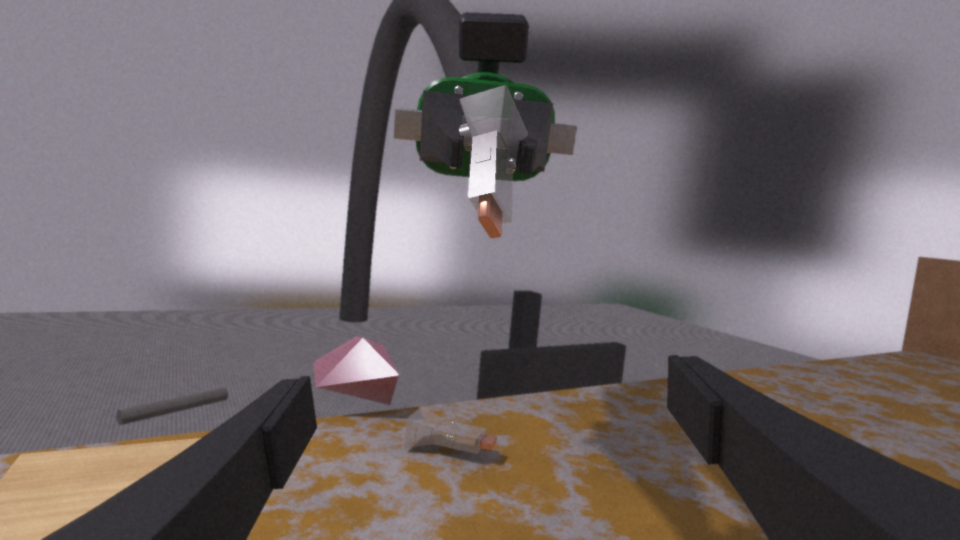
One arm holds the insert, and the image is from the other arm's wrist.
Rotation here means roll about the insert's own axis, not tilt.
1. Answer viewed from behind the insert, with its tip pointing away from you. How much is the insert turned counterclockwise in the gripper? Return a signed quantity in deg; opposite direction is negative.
-27
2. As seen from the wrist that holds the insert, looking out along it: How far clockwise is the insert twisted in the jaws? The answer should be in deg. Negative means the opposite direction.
+27
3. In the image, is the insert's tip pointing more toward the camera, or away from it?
toward
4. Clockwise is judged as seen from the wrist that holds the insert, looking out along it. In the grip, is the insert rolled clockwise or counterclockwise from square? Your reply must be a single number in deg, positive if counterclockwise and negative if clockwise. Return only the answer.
-27
